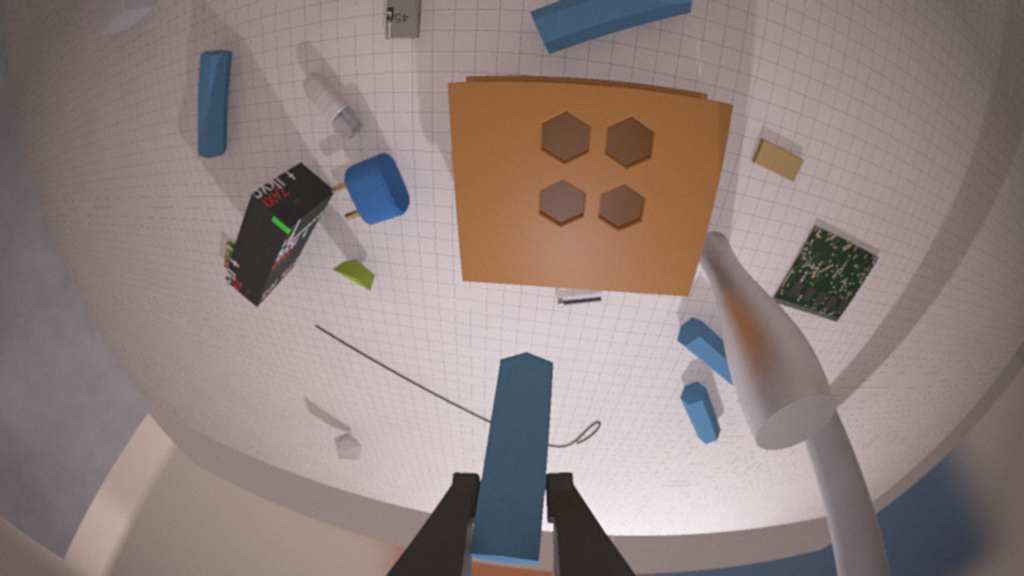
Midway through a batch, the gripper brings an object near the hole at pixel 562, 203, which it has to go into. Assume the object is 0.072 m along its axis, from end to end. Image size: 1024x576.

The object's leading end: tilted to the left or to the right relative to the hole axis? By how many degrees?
left, 1 degree
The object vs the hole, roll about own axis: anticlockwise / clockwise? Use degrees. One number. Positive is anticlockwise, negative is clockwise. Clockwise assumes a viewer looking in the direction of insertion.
+1
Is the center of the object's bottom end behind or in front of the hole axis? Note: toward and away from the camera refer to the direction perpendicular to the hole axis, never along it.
behind
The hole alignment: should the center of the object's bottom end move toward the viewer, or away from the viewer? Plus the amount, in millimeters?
toward, 41.7 mm
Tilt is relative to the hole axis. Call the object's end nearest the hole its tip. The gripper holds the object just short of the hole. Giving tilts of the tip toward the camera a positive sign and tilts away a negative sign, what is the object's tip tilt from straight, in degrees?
+8°
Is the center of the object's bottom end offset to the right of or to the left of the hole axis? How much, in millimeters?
left, 8.3 mm
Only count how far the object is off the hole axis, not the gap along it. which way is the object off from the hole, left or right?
left
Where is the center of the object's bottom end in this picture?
(527, 369)
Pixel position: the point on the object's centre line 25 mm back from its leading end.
(520, 427)
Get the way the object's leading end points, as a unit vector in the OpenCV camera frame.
[0.11, -0.69, 0.71]
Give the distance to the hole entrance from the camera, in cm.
17.8 cm
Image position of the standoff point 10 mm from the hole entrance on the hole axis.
(561, 212)
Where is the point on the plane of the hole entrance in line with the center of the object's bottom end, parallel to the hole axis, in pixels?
(538, 276)
